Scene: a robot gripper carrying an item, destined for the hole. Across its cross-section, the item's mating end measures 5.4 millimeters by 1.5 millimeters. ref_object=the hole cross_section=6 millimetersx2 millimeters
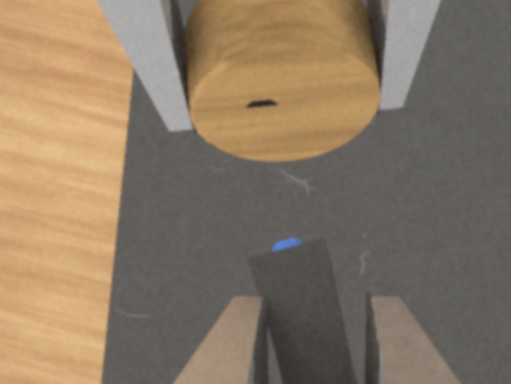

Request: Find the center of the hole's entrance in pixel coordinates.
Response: (261, 103)
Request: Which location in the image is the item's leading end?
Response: (285, 242)
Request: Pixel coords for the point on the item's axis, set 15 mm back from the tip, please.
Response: (304, 317)
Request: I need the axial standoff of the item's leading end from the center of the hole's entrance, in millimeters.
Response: 30 mm
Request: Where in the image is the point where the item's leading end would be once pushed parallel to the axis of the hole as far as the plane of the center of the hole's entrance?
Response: (270, 101)
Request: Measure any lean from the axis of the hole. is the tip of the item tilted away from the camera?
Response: yes
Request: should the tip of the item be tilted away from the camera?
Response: no
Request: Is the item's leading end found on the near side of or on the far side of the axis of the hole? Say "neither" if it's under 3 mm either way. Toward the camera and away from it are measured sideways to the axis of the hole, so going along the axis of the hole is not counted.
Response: neither
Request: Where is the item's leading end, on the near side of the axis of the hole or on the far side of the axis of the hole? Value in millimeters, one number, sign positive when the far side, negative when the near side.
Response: 0
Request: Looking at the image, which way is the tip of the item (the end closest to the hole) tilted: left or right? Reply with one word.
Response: left
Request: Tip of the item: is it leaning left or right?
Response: Left.
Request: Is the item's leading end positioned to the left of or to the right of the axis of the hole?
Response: Right
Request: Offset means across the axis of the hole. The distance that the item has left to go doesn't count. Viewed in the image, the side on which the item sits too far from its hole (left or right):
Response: Right
